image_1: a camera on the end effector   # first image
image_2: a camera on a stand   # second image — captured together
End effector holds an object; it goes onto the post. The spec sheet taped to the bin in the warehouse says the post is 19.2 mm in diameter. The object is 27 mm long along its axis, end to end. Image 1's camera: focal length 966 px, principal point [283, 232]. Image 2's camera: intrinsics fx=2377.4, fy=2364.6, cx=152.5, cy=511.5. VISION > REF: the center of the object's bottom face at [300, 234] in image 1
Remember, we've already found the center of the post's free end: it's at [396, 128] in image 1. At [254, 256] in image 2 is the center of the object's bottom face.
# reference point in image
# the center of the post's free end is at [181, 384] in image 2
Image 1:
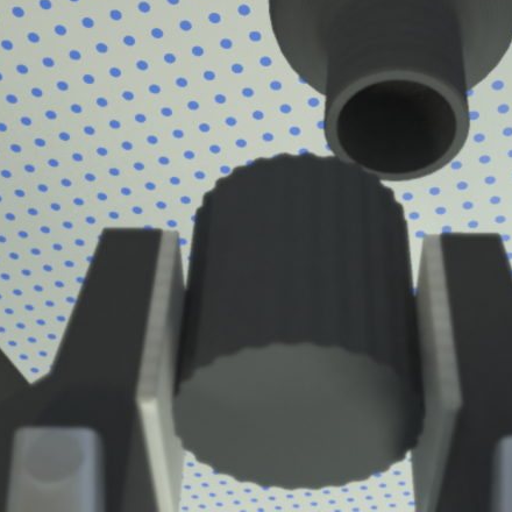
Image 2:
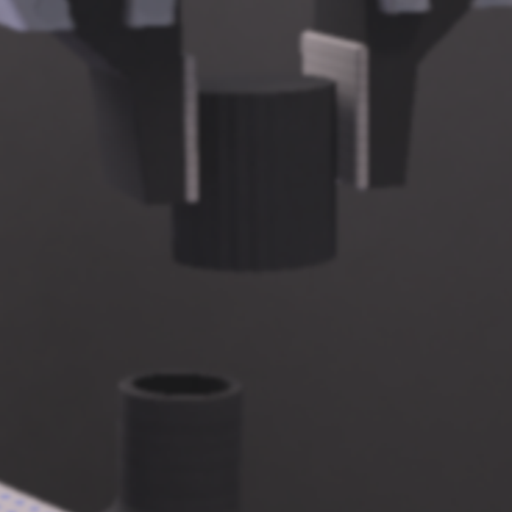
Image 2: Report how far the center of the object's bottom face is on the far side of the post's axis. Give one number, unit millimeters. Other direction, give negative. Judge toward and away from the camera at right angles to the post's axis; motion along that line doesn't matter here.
4.5
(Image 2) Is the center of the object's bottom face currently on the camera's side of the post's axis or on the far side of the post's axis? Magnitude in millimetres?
far side, 4.5 mm
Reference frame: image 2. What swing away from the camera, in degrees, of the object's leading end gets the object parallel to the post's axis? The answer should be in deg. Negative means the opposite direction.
-0.7
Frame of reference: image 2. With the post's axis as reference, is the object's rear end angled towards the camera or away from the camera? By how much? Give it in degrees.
towards, 0.7°
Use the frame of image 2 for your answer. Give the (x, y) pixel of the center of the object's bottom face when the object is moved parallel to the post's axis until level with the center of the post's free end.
[250, 379]
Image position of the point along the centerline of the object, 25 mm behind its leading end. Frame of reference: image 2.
[252, 92]
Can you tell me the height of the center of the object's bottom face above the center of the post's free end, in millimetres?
19.6 mm
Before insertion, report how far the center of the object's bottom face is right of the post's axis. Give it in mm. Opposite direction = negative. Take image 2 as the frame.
10.5
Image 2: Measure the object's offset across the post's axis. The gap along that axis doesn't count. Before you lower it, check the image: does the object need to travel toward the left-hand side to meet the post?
Yes
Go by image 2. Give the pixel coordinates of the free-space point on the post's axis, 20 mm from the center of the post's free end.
[185, 256]
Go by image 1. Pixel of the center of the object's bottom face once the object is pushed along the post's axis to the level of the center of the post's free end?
[309, 130]
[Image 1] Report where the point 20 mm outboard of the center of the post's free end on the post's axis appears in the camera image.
[397, 235]
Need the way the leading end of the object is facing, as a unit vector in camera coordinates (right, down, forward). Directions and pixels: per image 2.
[0.03, 0.96, 0.29]
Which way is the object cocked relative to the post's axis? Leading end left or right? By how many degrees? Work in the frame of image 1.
left, 2.8°
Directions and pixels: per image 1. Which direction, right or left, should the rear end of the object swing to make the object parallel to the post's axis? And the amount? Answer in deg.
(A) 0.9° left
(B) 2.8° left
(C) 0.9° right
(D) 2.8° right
B
